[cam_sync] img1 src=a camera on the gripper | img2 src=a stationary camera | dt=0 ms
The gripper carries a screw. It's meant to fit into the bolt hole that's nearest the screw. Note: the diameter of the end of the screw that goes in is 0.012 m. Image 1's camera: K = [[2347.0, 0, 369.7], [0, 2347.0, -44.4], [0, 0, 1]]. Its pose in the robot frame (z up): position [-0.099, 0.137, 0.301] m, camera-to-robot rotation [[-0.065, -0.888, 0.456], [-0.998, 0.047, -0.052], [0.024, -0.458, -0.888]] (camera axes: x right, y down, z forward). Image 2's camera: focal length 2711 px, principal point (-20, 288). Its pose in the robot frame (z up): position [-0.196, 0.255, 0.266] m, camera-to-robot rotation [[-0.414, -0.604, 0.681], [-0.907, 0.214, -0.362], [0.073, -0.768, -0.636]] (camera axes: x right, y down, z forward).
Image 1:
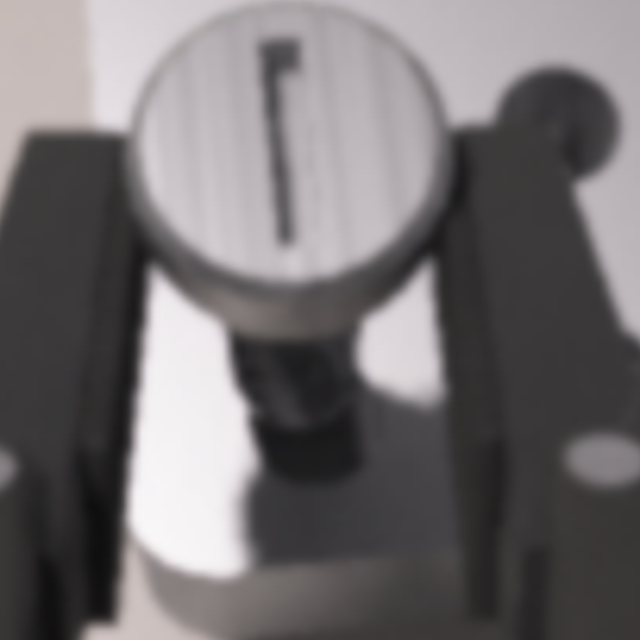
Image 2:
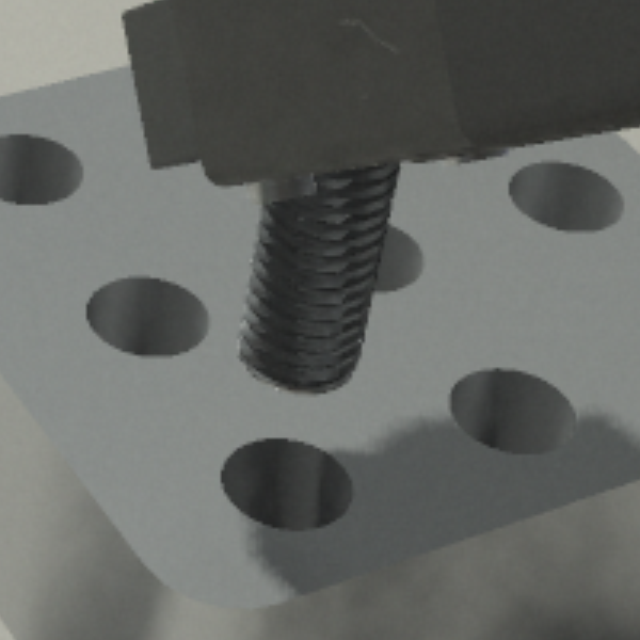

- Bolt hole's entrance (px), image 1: (314, 418)
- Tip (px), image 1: (294, 365)
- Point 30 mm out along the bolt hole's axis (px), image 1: (315, 318)
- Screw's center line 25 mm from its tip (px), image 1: (292, 271)
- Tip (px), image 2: (296, 356)
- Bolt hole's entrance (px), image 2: (287, 483)
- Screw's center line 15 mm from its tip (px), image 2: (320, 234)
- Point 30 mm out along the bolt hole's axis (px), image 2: (333, 250)
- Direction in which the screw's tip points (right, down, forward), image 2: [-0.07, 0.76, 0.64]
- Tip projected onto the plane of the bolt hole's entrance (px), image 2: (271, 488)
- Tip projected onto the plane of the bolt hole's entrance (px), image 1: (295, 420)
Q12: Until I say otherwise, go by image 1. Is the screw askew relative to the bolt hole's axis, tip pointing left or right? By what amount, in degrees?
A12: 0 deg
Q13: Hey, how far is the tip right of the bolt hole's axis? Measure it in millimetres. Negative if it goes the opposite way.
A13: -1.9
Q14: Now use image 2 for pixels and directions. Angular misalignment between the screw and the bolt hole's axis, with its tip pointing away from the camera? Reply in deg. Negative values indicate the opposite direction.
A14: 0
